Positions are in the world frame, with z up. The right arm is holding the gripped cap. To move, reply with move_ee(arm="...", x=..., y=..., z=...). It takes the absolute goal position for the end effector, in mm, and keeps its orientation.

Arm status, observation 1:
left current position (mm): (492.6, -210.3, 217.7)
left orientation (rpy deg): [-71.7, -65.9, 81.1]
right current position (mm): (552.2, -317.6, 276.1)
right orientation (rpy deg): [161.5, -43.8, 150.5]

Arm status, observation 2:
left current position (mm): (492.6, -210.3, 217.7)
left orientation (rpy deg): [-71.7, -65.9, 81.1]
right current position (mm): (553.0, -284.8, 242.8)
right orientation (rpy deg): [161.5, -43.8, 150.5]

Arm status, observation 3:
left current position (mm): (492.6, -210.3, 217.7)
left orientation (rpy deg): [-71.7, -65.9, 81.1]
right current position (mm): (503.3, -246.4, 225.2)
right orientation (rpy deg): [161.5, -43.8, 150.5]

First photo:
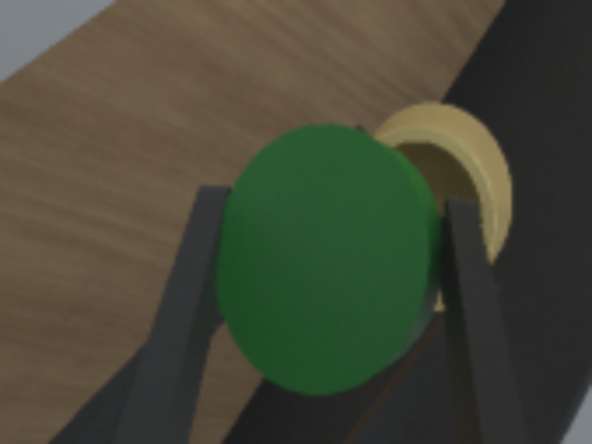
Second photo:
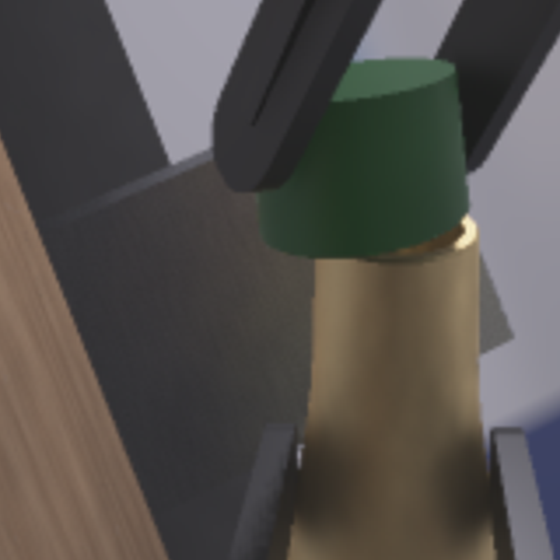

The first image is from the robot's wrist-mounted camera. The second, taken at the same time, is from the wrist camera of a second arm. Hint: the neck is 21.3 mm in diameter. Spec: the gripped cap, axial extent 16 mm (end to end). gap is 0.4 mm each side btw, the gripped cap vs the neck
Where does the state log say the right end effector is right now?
(503.3, -246.4, 225.2)
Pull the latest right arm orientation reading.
[161.5, -43.8, 150.5]
